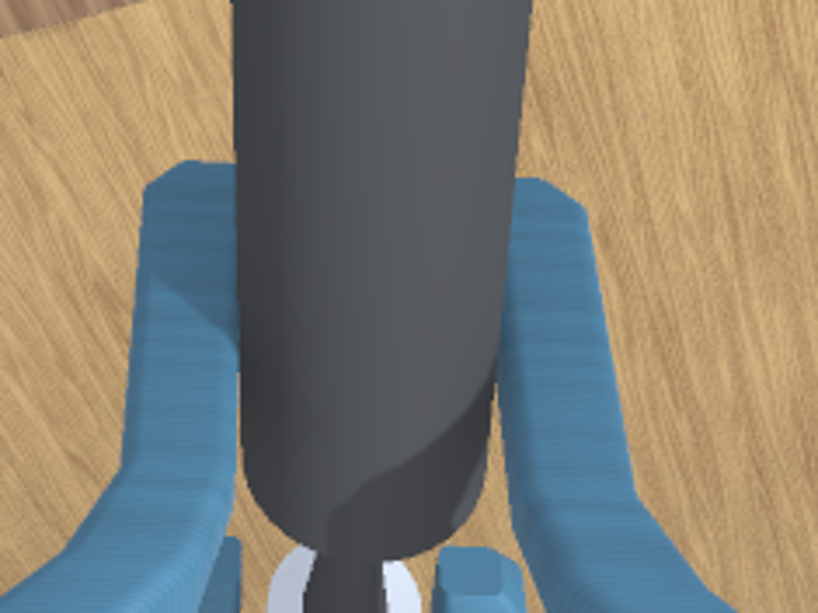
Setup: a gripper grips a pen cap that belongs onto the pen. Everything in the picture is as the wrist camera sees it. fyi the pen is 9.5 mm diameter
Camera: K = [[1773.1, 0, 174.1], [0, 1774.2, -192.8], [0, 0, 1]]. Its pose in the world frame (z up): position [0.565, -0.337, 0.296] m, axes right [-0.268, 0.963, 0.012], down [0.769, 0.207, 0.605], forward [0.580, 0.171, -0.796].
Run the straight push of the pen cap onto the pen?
Not yet. Tilt the pen cap's rear end 2° right, pivoting on its leading end. Then push it straight on.
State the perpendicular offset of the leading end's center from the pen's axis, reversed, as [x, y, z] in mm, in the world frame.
[0.1, -0.2, 0.0]
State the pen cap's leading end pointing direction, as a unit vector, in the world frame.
[0.95, 0.30, 0.06]
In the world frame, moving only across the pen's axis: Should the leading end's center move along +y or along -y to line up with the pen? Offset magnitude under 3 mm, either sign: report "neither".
neither
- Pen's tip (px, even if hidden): (351, 531)
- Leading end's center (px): (362, 456)
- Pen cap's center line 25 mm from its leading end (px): (376, 92)
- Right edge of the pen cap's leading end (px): (485, 471)
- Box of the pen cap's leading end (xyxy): [242, 358, 485, 566]
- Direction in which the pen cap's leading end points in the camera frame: [0.04, 0.83, 0.55]
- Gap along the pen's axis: 6.6 mm
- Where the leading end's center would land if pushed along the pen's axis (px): (355, 531)
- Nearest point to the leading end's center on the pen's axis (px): (358, 456)
